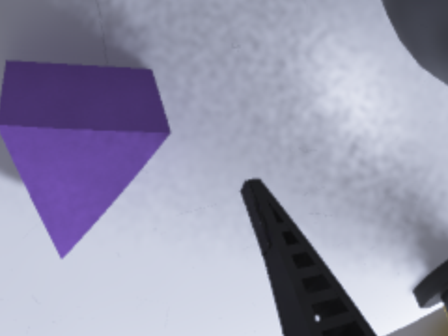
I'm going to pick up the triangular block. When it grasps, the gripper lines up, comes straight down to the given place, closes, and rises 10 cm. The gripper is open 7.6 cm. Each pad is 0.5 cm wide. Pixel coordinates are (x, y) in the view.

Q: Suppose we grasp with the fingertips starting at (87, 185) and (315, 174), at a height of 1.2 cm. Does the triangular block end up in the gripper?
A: No
